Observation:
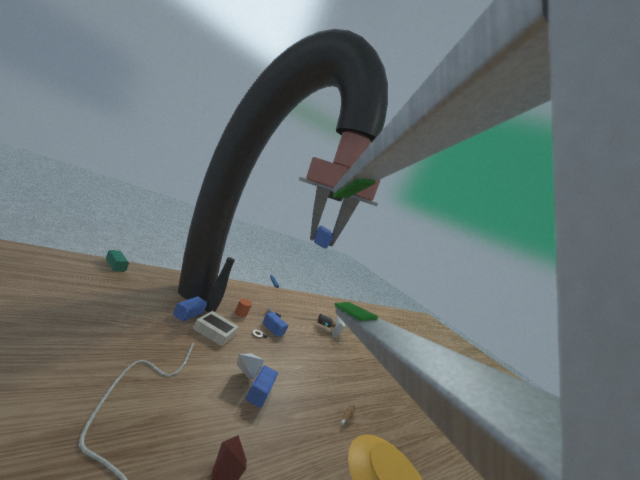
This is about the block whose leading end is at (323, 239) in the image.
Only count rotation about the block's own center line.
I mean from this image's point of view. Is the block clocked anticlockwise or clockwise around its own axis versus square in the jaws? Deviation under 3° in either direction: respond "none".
clockwise

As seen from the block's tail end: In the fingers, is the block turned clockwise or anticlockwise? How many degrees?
anticlockwise, 12°

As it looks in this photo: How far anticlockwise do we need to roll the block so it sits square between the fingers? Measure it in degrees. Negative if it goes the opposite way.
+12

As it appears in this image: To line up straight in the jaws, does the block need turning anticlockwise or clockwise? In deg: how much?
anticlockwise, 12°
